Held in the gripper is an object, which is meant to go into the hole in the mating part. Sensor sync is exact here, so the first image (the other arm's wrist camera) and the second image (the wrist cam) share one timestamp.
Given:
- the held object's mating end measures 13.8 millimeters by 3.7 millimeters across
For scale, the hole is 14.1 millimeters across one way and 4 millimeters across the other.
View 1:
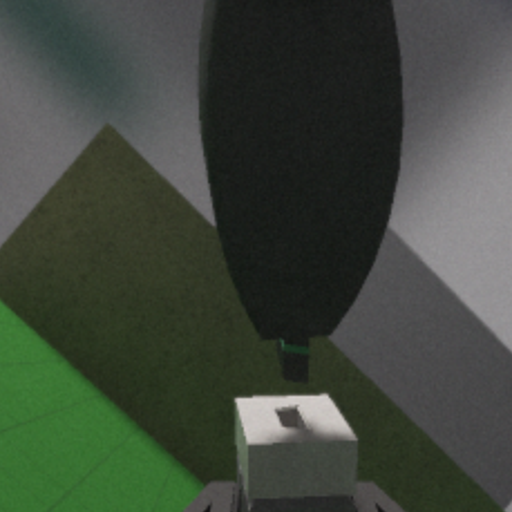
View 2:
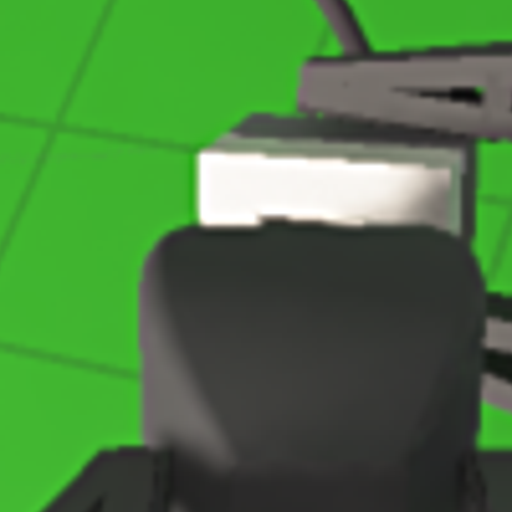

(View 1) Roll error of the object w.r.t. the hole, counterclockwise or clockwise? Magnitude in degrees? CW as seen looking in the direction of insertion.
0 degrees
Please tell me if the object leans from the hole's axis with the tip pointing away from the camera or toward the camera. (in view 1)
away
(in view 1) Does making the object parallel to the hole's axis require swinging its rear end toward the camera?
no
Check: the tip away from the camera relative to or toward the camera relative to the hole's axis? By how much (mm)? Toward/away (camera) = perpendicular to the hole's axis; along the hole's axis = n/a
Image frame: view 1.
0.0 mm
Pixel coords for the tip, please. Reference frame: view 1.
(291, 365)
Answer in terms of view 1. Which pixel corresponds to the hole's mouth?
(291, 417)
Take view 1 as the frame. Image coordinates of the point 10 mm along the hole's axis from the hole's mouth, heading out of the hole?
(291, 357)
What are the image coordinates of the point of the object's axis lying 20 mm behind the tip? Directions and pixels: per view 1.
(291, 243)
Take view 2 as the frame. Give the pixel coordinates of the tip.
(303, 259)
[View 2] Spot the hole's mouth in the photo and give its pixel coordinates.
(322, 237)
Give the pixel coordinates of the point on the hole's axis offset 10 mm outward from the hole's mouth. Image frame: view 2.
(301, 262)
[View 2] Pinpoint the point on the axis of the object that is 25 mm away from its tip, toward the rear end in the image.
(307, 342)
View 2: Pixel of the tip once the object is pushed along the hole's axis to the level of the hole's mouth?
(321, 238)
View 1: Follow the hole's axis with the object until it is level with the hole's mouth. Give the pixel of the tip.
(290, 417)
